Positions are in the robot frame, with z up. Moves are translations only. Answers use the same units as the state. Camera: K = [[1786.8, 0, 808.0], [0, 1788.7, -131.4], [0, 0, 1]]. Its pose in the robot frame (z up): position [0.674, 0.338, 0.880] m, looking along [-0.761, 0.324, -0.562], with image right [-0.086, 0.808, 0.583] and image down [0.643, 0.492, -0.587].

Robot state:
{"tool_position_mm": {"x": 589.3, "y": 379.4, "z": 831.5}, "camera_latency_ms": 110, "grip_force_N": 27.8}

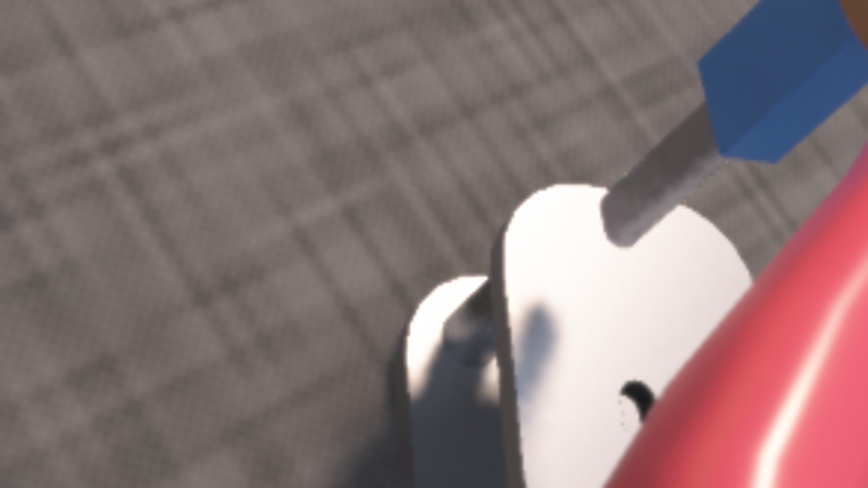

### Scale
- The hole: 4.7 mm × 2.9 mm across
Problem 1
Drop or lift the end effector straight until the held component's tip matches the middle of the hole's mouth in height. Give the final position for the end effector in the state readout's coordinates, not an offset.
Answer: {"x": 589.3, "y": 379.4, "z": 824.6}
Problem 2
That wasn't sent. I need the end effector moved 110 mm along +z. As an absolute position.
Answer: {"x": 589.3, "y": 379.4, "z": 941.5}
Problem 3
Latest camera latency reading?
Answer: 110 ms
